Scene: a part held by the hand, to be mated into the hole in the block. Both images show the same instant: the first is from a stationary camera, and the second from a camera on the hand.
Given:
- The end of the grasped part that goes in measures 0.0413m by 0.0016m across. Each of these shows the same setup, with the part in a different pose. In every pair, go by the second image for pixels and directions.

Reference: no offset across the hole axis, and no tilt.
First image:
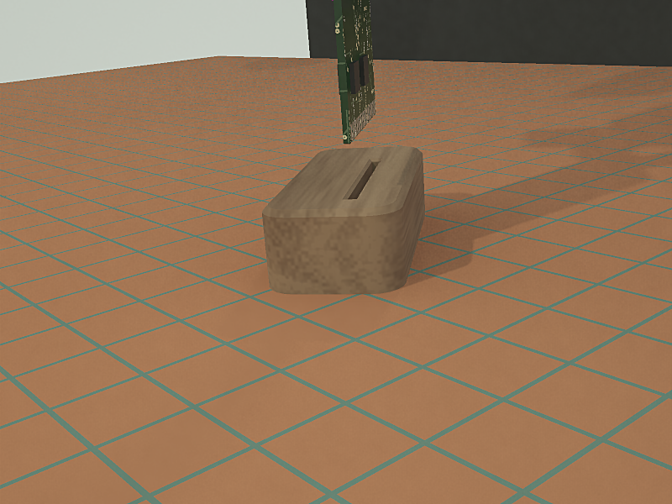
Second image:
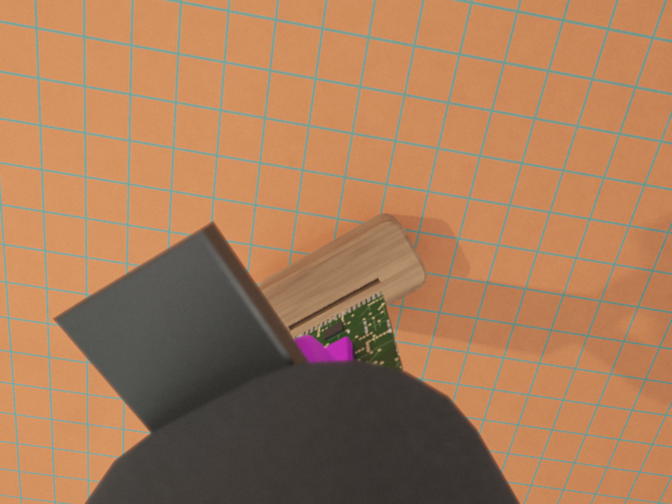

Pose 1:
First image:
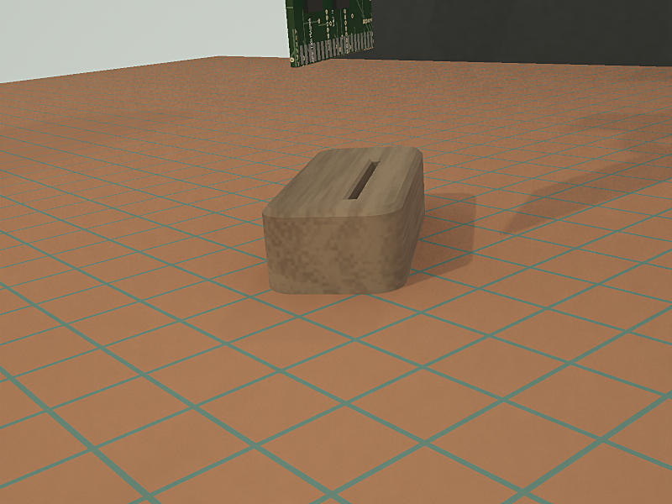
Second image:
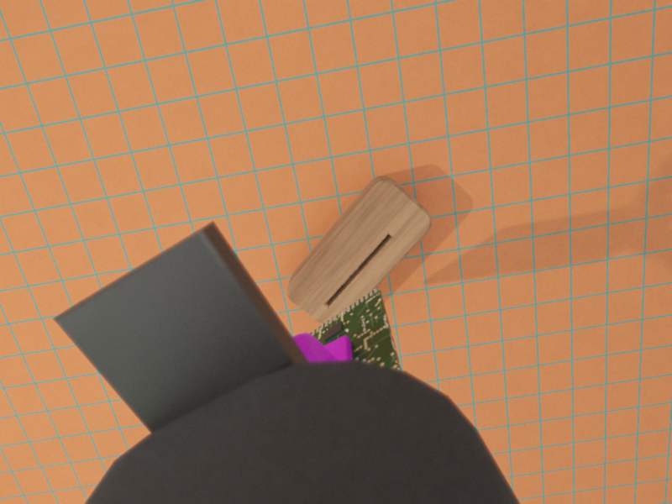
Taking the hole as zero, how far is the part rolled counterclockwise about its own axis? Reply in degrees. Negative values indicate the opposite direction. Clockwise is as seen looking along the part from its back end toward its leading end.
-13

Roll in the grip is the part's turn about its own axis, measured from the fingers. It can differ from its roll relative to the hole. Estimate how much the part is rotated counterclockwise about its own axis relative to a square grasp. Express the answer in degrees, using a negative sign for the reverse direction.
+6

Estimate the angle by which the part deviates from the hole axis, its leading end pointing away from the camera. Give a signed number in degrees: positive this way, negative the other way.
0

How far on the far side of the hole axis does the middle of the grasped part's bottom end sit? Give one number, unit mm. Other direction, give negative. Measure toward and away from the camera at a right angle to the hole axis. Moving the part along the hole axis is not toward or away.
+8.0

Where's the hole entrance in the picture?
x=358, y=271

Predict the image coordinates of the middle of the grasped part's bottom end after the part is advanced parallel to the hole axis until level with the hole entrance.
x=334, y=289

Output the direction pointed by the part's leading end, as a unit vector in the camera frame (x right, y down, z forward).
[0.00, -0.28, 0.96]

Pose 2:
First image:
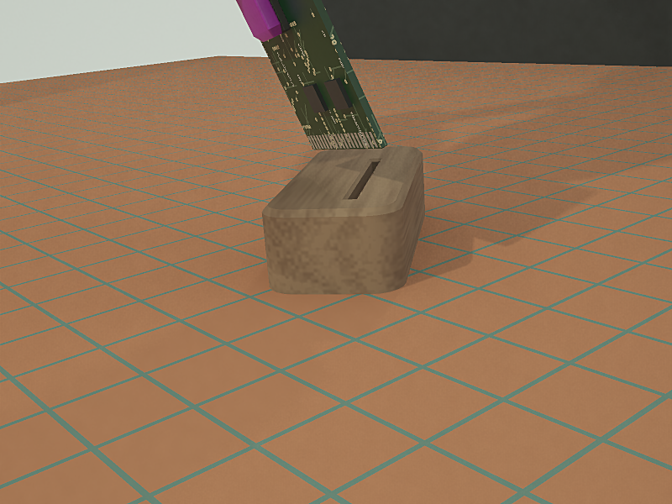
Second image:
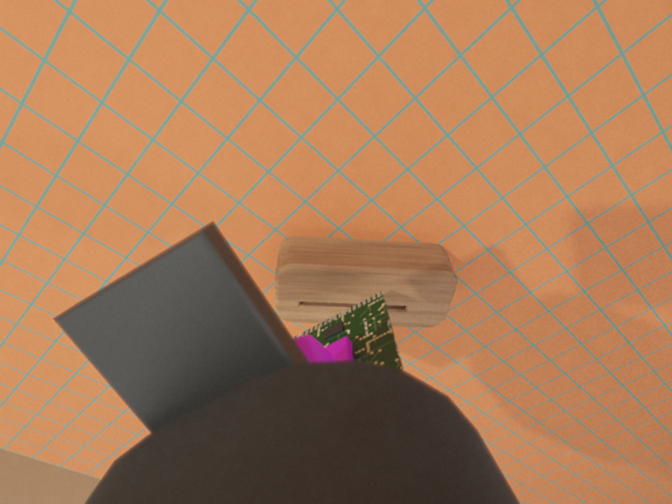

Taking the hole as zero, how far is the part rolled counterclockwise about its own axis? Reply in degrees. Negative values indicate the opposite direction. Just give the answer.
+34

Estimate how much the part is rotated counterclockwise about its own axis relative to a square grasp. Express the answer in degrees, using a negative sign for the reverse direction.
-1

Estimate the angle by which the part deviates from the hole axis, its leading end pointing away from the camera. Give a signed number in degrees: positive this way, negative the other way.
+21

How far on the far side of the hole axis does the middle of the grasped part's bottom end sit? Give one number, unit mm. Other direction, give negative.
-3.3

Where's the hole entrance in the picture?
x=353, y=306

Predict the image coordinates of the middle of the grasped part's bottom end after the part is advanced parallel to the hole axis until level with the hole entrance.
x=332, y=301

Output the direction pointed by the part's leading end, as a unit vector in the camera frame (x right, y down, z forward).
[0.00, -0.28, 0.96]
